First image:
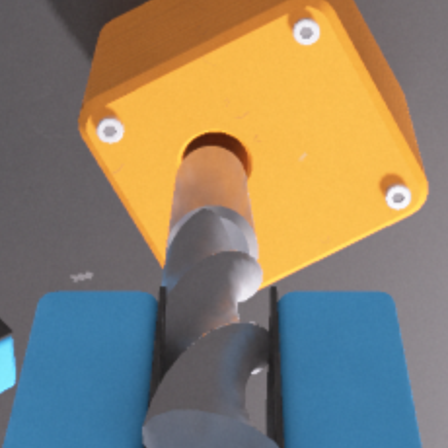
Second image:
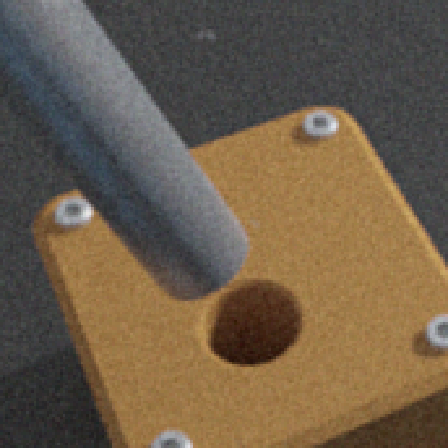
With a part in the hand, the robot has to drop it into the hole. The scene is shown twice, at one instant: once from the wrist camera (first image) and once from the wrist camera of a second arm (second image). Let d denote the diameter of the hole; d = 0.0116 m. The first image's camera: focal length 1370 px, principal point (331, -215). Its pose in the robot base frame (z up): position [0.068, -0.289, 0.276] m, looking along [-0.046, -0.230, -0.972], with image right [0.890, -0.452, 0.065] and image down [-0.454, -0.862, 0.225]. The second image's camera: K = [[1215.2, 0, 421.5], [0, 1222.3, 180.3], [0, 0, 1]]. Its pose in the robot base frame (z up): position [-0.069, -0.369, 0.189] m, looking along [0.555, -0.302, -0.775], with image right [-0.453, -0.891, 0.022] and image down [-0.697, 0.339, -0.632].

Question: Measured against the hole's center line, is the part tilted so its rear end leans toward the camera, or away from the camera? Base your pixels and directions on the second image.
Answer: away
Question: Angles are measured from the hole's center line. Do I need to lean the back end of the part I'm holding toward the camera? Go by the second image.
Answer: Yes.
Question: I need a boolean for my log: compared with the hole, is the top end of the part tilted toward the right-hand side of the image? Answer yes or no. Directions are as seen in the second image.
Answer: no
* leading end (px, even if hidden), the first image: (210, 181)
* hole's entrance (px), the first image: (214, 164)
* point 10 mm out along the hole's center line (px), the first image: (213, 194)
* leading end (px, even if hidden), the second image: (206, 264)
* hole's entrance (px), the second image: (250, 322)
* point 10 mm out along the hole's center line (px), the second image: (243, 275)
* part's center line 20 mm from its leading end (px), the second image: (118, 150)
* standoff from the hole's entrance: 13 mm
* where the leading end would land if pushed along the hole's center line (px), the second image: (218, 324)
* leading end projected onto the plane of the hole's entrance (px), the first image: (212, 143)
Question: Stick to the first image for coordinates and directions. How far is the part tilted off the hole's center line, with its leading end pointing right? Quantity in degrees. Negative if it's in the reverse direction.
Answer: -0.6
